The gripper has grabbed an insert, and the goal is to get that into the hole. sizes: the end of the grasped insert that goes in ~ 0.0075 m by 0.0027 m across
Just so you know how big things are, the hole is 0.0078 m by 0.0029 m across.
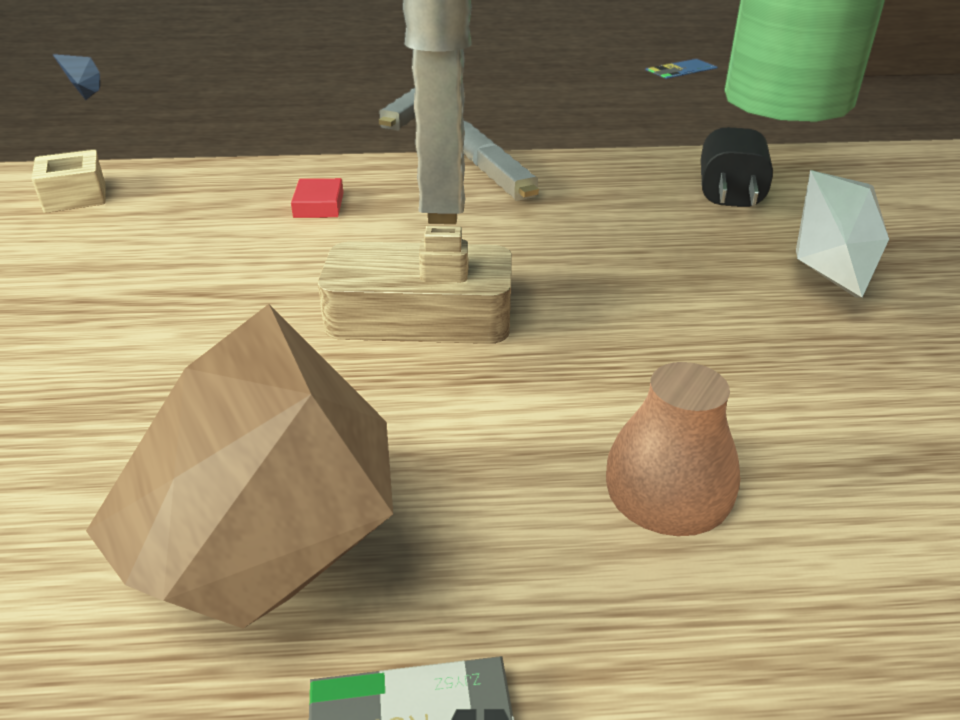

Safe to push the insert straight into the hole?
Not yet. Move the insert 44.4 mm away from the viewer. Then push it straight in.
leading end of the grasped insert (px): (442, 221)
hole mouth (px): (443, 230)
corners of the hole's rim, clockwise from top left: (431, 228), (455, 228), (454, 232), (431, 232)
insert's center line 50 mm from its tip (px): (437, 23)
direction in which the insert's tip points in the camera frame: [-0.01, 0.80, 0.60]
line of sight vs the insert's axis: 62.5°
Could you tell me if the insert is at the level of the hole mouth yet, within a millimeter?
no
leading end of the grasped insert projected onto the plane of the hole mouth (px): (445, 304)
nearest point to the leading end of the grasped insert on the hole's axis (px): (441, 155)
